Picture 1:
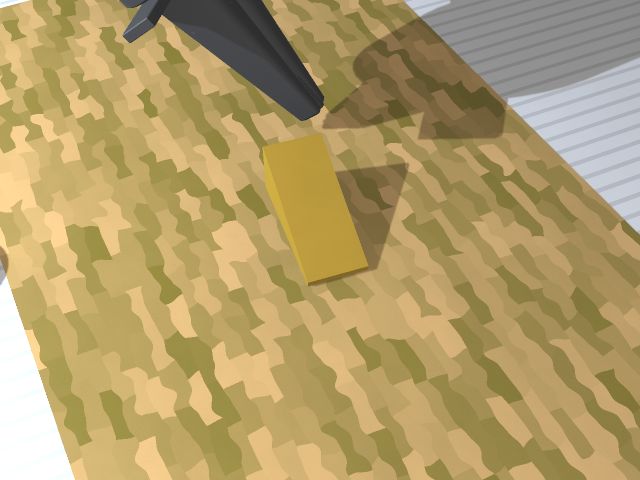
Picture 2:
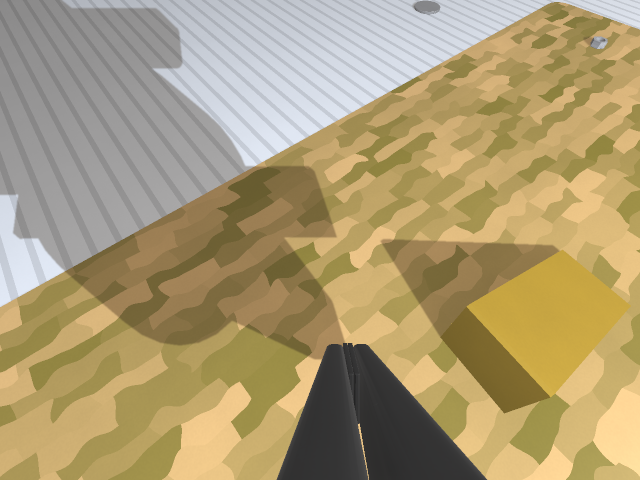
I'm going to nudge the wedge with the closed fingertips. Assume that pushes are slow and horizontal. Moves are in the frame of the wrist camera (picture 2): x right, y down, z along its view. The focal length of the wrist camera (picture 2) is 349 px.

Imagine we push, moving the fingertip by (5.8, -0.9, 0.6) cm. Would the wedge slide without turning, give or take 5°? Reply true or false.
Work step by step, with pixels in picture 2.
The push goes from (347, 363) to (494, 334).
In picture 2, it goes mostly right.
The center of mass is at (531, 326).
The push's line passes through the center of mass.
Pushing right, through the center of mass, slides it with almost no turn.
Answer: true

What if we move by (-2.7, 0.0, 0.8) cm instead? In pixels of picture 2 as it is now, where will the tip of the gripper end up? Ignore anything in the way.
(279, 357)

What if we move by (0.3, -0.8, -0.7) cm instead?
(357, 347)
